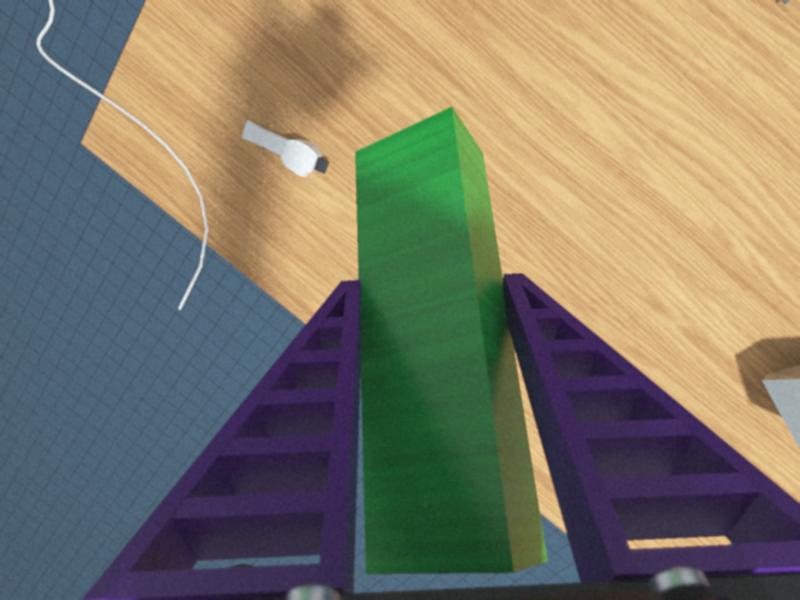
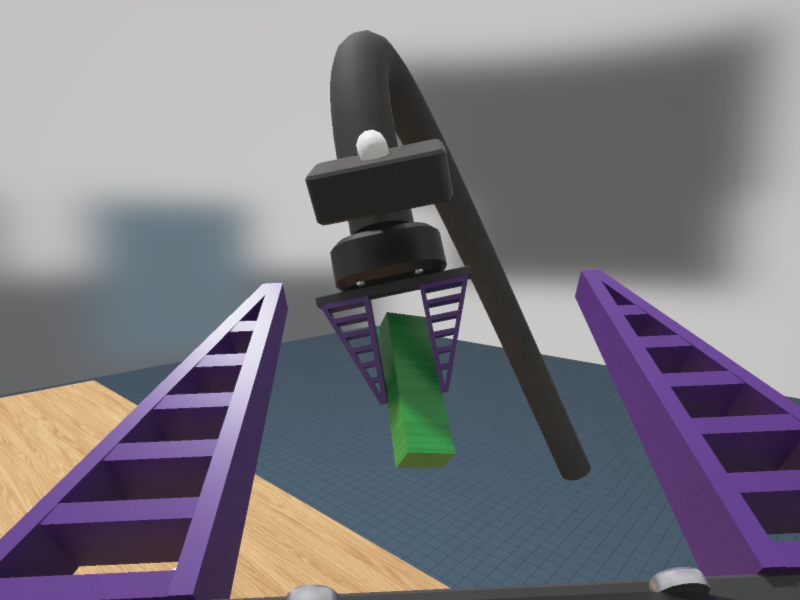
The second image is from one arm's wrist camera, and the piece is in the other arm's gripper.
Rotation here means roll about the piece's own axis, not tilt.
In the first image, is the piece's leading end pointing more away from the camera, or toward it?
away
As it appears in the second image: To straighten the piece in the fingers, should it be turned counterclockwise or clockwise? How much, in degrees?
30° counterclockwise
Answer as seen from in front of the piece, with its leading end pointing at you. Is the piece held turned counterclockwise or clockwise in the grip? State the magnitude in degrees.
30° clockwise
